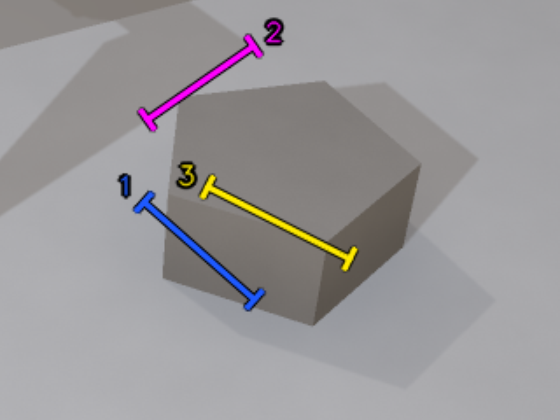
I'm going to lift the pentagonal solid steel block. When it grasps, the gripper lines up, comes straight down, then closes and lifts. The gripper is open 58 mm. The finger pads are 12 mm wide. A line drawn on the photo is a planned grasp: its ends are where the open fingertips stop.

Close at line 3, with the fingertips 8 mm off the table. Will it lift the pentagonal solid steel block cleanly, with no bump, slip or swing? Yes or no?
No
